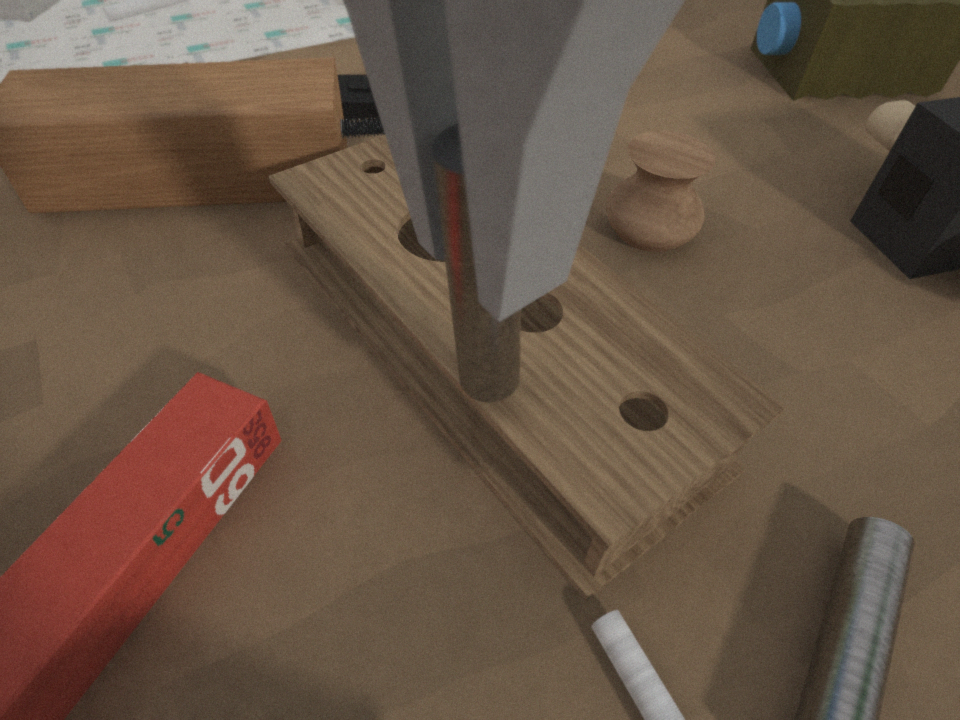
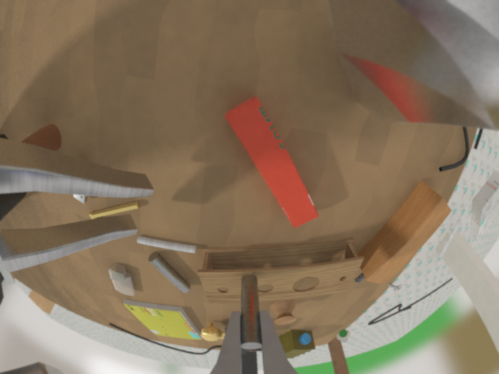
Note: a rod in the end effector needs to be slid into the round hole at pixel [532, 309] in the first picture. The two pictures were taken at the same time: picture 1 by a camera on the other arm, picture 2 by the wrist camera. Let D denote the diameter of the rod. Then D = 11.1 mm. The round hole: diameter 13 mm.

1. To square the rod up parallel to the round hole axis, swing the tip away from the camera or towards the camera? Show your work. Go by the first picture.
Tip at [489, 376]
10 mm back along its center line: [487, 343]
If it were straight, that would be at [492, 340]
The difference has a component of 3.2 px towards the camera
At about 4.35 px/mm, that's 3.2 / 4.35 = 0.7 mm
Its rear end leans asin(0.7 / 10) = 4° that way, so its tip points away from the camera
Answer: Towards

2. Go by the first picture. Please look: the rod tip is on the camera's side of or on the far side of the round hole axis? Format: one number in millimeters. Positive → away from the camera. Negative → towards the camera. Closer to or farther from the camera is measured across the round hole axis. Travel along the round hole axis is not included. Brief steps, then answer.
The first picture: tip at [489, 376], round hole at [532, 309]
The second picture: tip at [249, 279], round hole at [265, 288]
Let g be the gap along the axis, d the offset away from the first picture's camera, and s the offset to the right in the first picture
s ≈ -7.0 mm
In the first picture it looks -13.0 mm out along the axis: 0.71 g + 0.7 d + 0.03 s = -13.0
In the second picture it looks -10.2 mm across the axis (right is positive): 0.68 d - 0.74 s = -10.2
Solving: g = 4.3 mm, d = -22.6 mm
Answer: -22.6

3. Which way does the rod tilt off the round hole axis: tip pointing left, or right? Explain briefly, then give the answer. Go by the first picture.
Tip at [489, 376]
10 mm back along its center line: [487, 343]
If it were straight, that would be at [492, 340]
The difference has a component of 3.8 px left
At about 5.85 px/mm, that's 3.8 / 5.85 = 0.6 mm
Its rear end leans asin(0.6 / 10) = 3° that way, so its tip points right
Answer: Right
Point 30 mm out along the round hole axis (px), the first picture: [547, 188]
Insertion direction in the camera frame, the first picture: [-0.03, 0.65, 0.76]
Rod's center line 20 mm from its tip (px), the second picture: [249, 303]
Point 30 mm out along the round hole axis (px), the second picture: [268, 323]
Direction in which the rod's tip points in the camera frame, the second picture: [-0.03, -0.41, 0.91]
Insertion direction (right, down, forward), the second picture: [-0.04, -0.50, 0.87]
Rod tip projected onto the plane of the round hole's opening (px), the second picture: [249, 274]
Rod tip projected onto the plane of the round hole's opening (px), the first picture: [488, 391]
